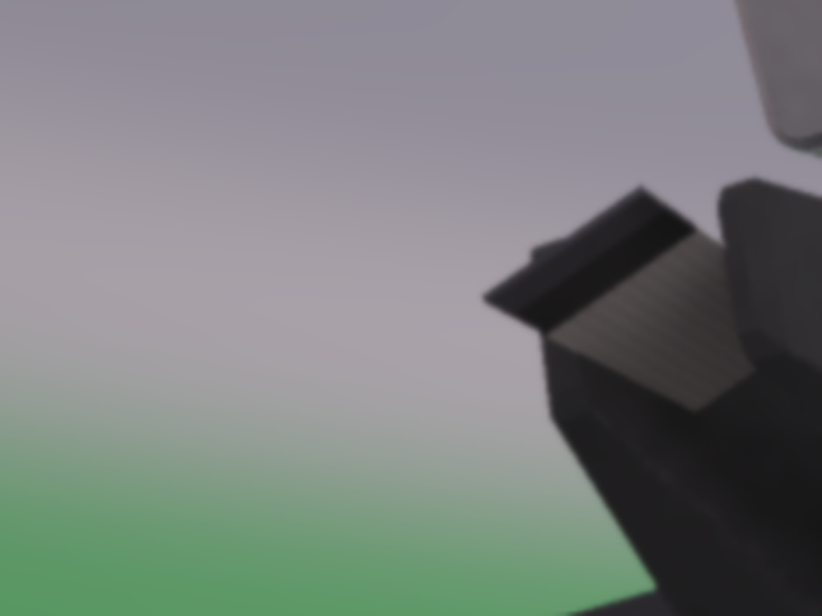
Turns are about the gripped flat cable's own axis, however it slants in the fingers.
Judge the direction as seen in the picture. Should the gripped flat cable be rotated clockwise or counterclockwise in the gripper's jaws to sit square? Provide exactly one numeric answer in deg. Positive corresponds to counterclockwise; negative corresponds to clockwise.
-19

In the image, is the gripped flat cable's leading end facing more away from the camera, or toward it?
Toward

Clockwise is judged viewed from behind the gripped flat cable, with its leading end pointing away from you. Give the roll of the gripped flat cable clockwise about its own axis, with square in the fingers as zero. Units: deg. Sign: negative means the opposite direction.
19

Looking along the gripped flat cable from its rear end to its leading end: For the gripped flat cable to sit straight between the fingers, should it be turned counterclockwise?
Yes
